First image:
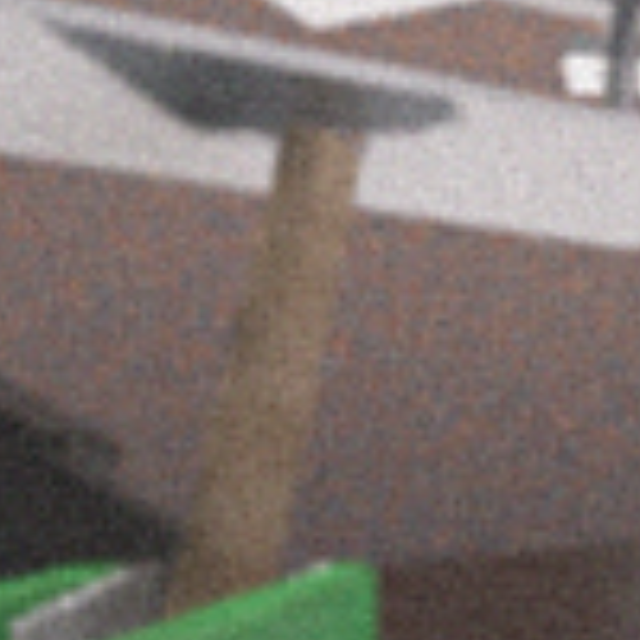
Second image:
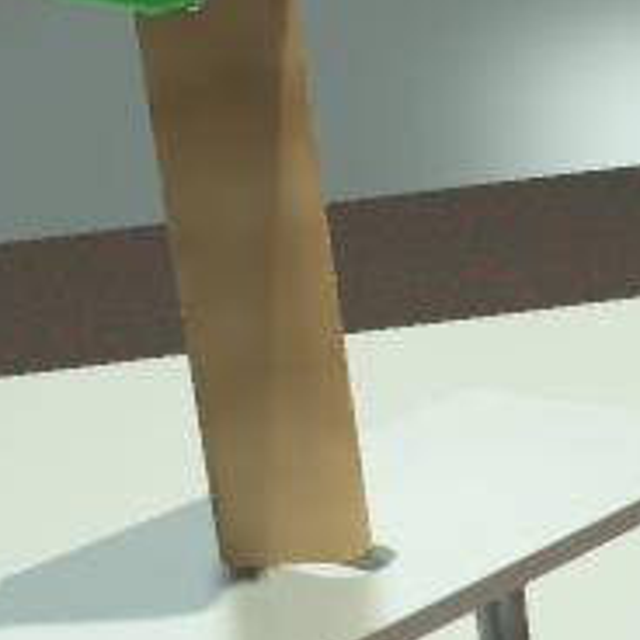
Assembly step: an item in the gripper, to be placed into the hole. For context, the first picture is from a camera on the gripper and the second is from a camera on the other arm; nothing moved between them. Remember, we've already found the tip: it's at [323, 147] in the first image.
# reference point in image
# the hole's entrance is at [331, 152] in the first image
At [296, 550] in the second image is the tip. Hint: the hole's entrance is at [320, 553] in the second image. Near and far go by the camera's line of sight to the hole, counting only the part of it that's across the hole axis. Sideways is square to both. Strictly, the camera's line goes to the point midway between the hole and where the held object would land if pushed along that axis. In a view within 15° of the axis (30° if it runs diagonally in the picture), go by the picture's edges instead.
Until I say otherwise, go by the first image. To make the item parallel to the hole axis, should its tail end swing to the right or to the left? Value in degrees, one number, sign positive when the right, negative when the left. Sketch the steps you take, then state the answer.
Tip at [323, 147]
30 mm back along its center line: [262, 416]
If it were straight, that would be at [278, 416]
The difference has a component of 15.6 px to the left
At about 10.95 px/mm, that's 15.6 / 10.95 = 1.4 mm
Its tail end leans asin(1.4 / 30) = 3° that way, so its tip points to the right
Answer: +3
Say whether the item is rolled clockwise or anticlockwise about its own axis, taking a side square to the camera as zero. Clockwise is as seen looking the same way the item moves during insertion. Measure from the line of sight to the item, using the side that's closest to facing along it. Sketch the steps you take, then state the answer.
Across its tip, its midline runs from [298, 147] to [347, 147]
Square to the camera, that would run from [296, 142] to [349, 152]
So it's rolled about 28° anticlockwise
Answer: anticlockwise
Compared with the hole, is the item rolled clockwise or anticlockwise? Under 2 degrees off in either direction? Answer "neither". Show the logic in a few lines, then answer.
Across its tip, its midline runs from [298, 147] to [347, 147]
Matched to the hole, that would run from [296, 142] to [349, 153]
So it's rolled about 32° anticlockwise
Answer: anticlockwise
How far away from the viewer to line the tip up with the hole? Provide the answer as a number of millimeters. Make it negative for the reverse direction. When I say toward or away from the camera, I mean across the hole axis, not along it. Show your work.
The first image: tip at [323, 147], hole at [331, 152]
The second image: tip at [296, 550], hole at [320, 553]
Let g be the gap along the axis, d the offset away from the first image's camera, and s the offset to the right in the first image
s ≈ -0.9 mm
In the first image it looks -0.4 mm out along the axis: 0.92 g + 0.38 d = -0.4
In the second image it looks -1.9 mm across the axis (right is positive): 0.73 d + 0.68 s = -1.9
Solving: g = 0.3 mm, d = -1.8 mm
Answer: +1.8
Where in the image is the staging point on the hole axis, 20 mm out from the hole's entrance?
[303, 324]
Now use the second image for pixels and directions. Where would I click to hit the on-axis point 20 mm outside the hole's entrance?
[289, 304]
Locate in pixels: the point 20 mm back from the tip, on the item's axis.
[259, 305]
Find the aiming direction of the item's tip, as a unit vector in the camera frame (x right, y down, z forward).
[0.13, 0.97, 0.20]
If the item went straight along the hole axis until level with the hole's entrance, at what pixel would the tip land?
[296, 554]
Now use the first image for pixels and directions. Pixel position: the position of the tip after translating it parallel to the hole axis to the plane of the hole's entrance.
[323, 145]
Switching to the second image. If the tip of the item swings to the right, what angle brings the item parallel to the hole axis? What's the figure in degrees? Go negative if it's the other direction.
-1
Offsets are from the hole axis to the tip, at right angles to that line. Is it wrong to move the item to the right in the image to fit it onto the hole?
No
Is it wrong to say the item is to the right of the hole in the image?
Yes
